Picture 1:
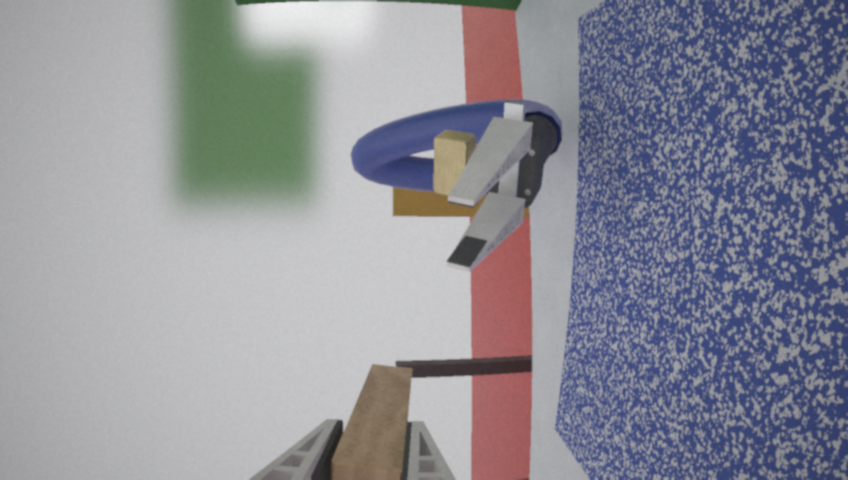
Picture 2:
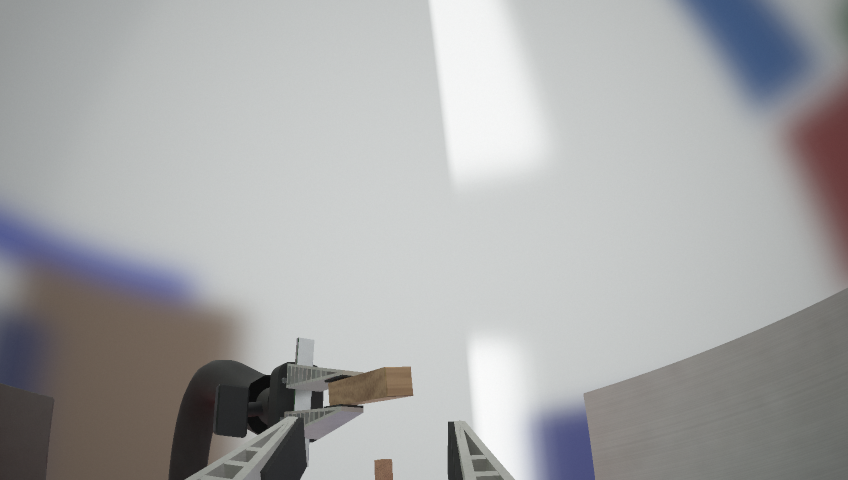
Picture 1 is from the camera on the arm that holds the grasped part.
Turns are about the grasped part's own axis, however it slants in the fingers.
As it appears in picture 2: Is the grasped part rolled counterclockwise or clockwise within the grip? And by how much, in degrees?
counterclockwise, 6°

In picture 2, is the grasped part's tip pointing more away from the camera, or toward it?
toward

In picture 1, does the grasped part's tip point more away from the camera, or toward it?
away
